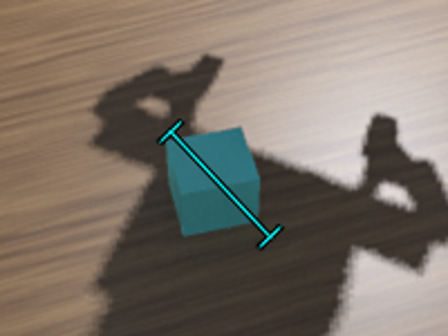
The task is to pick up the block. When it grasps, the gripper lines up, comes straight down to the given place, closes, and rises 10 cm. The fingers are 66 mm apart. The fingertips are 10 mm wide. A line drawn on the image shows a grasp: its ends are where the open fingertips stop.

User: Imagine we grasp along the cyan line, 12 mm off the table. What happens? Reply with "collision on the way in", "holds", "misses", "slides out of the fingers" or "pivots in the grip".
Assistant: holds
